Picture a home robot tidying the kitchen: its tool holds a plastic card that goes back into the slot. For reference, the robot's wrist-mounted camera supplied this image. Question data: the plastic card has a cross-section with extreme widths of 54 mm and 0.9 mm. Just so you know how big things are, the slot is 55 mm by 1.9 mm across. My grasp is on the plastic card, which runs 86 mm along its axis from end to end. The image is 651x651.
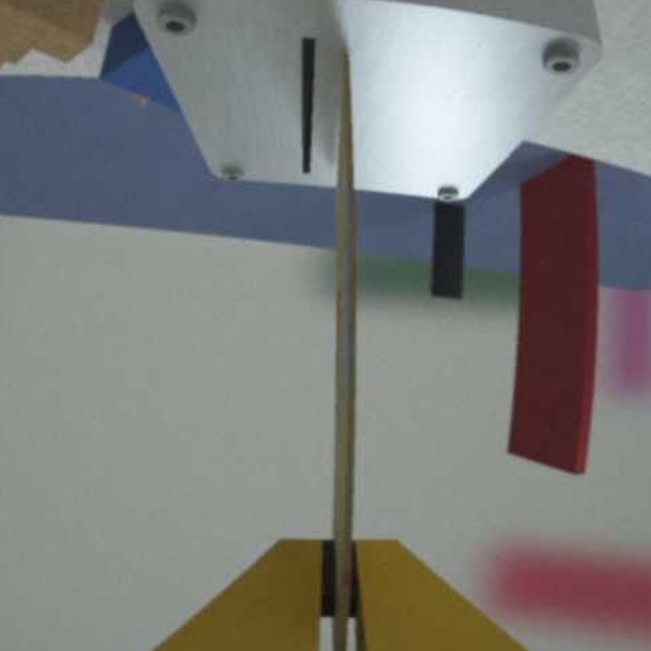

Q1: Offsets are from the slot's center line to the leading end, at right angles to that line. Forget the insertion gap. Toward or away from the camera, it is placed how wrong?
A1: Too far away from the camera
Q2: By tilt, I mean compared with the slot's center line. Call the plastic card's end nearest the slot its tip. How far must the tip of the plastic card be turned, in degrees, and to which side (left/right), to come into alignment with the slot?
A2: 4 degrees, right
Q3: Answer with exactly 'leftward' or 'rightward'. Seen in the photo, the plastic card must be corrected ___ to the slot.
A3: leftward
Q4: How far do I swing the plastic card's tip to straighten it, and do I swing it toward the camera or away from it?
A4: 5°, toward the camera
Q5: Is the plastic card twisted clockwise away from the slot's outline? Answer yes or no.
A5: No
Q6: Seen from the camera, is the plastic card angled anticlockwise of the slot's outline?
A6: Yes
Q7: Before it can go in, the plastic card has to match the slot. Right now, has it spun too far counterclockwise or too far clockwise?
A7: counterclockwise
